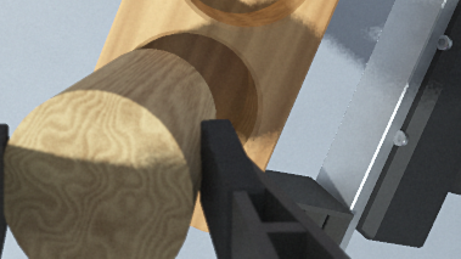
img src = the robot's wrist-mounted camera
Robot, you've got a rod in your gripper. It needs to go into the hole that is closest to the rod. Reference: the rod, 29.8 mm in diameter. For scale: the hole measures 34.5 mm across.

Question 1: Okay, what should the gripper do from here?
Tilt the rod's tail end 8 degrees right and 7 degrees away from the camera, pivoting on its tip. Move the rod 8.3 mm right. Then slide it straight in.

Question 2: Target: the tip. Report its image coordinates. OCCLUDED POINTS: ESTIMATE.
(150, 113)

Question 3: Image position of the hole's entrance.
(185, 104)

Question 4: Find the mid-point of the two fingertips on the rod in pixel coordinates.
(105, 163)

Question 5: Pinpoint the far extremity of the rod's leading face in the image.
(149, 179)

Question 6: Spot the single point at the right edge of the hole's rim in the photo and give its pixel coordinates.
(258, 105)

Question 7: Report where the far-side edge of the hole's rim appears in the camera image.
(186, 173)

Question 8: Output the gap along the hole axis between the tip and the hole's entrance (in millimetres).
8.7 mm

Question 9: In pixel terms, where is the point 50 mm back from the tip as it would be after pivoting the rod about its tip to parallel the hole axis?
(142, 223)

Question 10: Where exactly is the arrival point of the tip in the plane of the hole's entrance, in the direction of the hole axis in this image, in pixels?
(151, 101)
